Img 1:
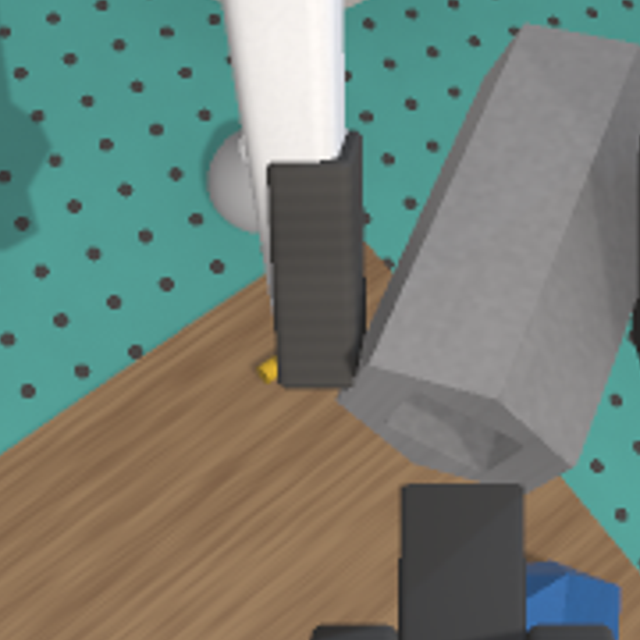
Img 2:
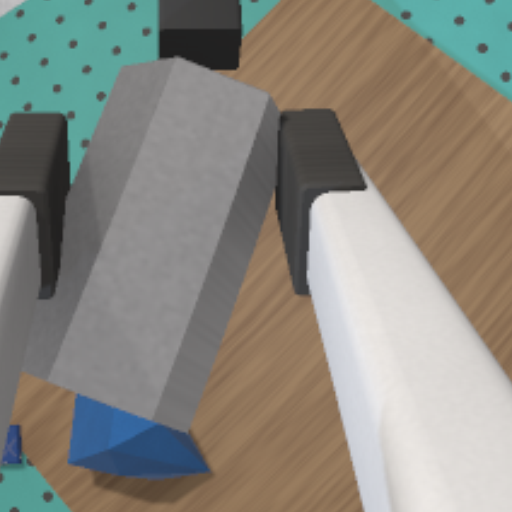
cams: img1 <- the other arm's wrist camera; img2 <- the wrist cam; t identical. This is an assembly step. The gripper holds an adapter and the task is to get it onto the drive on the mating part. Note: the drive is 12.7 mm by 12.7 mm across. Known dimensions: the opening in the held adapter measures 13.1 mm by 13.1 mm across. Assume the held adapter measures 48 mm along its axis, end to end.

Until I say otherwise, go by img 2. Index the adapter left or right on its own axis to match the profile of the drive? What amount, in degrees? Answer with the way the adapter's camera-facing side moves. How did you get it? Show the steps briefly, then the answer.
Across its leading end, its midline runs from (138, 86) to (282, 113)
Matched to the drive, that would run from (133, 74) to (284, 124)
So it's rolled about 19° left
So: right, 19°

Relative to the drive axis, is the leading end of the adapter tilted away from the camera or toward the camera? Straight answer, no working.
toward

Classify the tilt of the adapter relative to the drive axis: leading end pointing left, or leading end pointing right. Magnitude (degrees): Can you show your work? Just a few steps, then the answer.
Leading end at (208, 99)
30 mm back along its center line: (138, 282)
If it were straight, that would be at (214, 289)
The difference has a component of 76.2 px left
At about 7.14 px/mm, that's 76.2 / 7.14 = 10.7 mm
Its tail end leans asin(10.7 / 30) = 21° that way, so its leading end points right
So: right, 21°
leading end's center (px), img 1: (451, 434)
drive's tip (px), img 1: (462, 498)
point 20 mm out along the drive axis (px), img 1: (462, 320)
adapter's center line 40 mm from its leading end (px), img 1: (569, 148)
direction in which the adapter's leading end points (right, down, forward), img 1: [-0.35, 0.86, -0.37]
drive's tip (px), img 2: (199, 50)
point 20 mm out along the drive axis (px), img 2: (203, 169)
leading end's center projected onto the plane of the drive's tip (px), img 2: (206, 56)
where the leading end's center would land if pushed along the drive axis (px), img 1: (451, 502)

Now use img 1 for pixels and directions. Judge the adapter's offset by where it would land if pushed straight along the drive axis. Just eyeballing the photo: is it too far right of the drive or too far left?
It's too far left.
